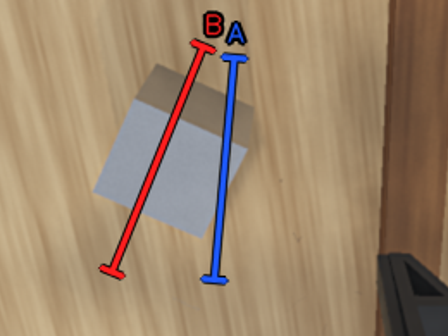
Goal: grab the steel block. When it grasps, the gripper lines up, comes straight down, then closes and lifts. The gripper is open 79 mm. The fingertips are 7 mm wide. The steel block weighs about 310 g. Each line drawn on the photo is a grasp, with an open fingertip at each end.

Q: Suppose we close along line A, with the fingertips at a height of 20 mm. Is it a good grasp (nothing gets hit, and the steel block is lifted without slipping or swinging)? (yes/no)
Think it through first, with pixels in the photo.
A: Open fingertips: (214, 279) and (234, 57)
Way in: clear.
The fingers overlap it by 12 mm from their tips.
They meet a corner or a slope.
That's too steep for friction to hold.
Answer: no
